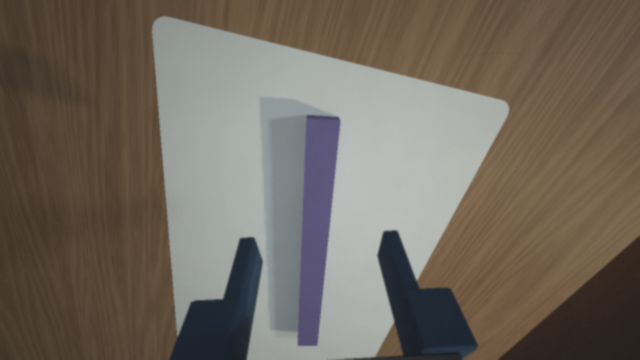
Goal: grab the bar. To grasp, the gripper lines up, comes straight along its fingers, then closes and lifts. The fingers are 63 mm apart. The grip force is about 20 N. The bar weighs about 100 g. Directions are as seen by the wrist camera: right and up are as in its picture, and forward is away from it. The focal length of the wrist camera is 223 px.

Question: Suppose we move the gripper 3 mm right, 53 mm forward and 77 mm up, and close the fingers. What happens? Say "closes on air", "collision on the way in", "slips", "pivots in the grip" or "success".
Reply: success

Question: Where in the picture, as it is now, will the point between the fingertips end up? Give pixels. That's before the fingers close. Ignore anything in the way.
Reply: [323, 124]

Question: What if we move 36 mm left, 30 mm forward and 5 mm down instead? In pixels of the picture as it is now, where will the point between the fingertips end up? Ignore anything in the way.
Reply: [265, 240]

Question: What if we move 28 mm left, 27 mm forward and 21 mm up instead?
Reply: [276, 200]

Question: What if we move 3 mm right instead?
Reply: [326, 246]

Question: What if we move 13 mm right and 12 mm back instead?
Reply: [346, 254]

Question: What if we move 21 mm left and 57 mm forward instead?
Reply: [293, 224]

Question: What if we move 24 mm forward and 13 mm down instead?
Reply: [319, 256]

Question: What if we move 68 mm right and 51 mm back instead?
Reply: [549, 297]
